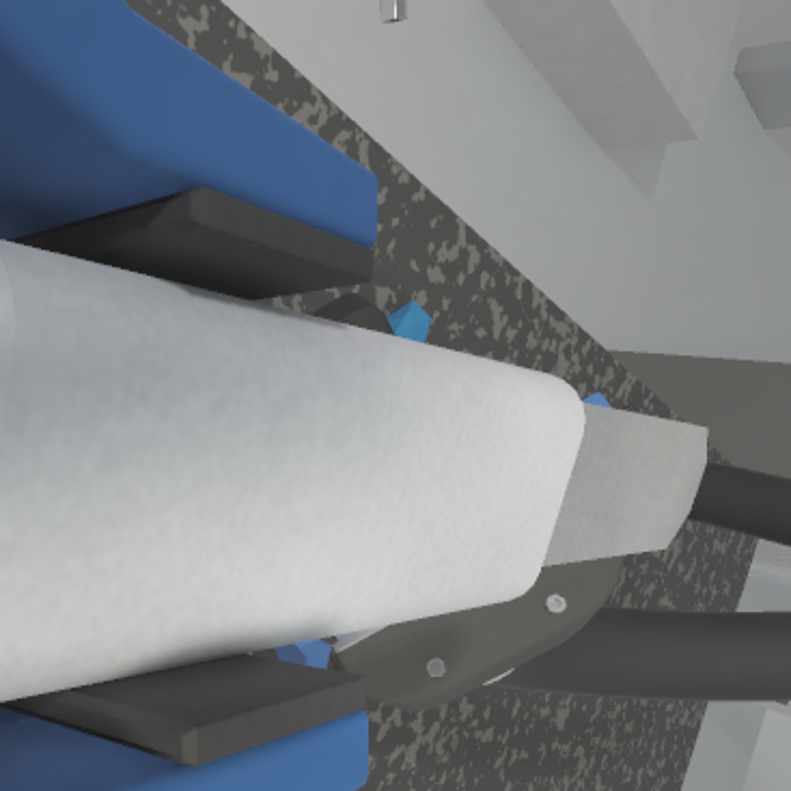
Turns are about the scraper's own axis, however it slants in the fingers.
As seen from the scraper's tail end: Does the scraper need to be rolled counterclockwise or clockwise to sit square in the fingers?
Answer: Counterclockwise

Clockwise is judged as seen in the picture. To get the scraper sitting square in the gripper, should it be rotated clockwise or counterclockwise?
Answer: Counterclockwise

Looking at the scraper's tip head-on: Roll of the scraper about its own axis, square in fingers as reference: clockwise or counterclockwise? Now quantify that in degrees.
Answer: 16 degrees counterclockwise
